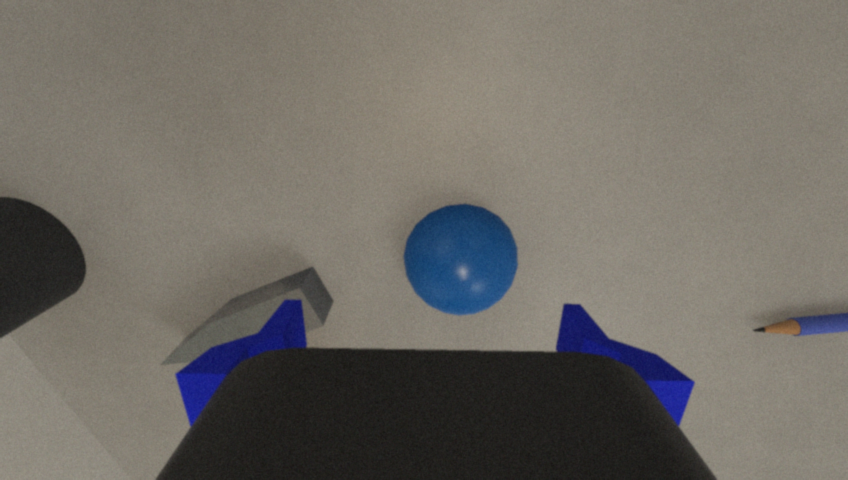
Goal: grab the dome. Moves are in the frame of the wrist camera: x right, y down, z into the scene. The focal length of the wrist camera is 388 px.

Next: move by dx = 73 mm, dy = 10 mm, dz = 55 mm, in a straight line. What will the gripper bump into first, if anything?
The dome

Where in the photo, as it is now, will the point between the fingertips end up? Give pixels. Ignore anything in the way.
(560, 320)

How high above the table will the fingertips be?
16 mm

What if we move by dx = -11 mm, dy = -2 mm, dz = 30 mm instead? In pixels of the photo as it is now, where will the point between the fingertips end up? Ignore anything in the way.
(407, 307)

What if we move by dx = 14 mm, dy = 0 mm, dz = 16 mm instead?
(461, 317)
